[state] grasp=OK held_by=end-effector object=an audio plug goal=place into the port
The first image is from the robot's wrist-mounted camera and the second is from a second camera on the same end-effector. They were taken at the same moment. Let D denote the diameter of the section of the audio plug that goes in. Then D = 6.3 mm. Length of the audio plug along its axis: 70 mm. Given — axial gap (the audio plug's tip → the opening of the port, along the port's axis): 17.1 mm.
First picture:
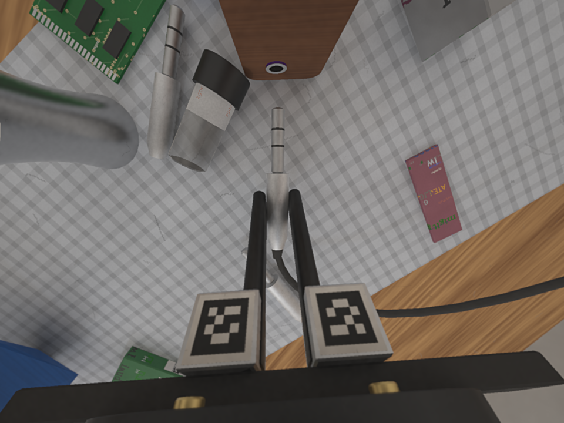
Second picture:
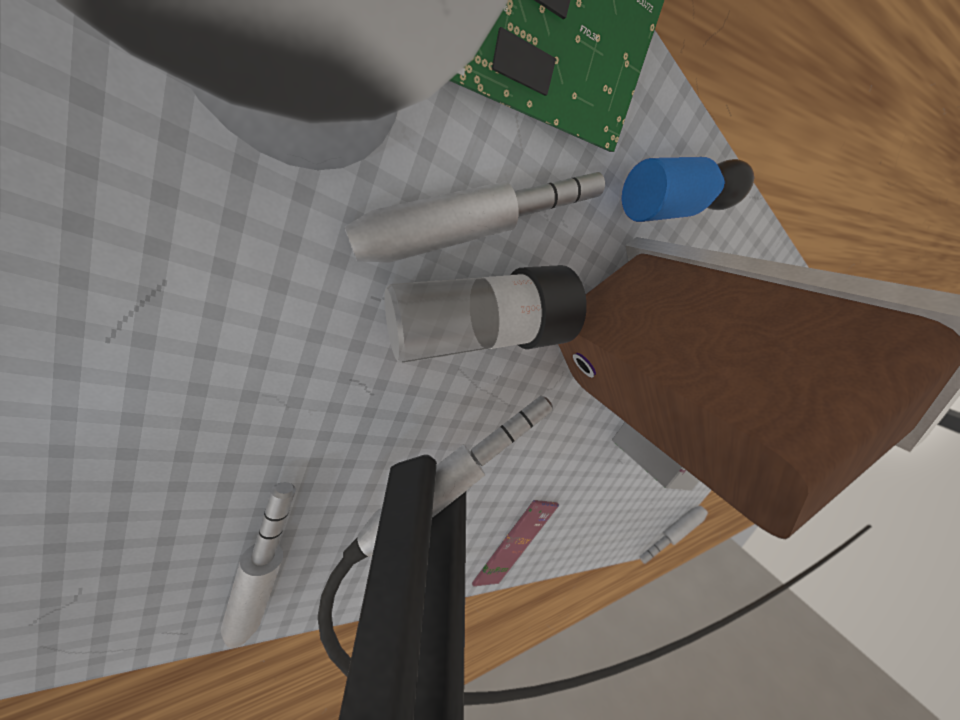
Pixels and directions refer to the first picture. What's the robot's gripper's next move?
Tilt the audio plug's back end 3° to the right and 3° further from the camera, pivoting on its leading end. Move the audio plug 3 mm further from the camera. Then slide it straight in.
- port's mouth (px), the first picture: (276, 68)
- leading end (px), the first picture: (278, 108)
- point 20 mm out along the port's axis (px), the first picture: (278, 116)
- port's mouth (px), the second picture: (583, 365)
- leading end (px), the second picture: (548, 401)
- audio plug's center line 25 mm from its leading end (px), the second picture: (487, 449)
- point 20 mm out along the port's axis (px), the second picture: (536, 402)
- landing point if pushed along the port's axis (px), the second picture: (589, 369)
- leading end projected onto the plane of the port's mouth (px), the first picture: (276, 65)
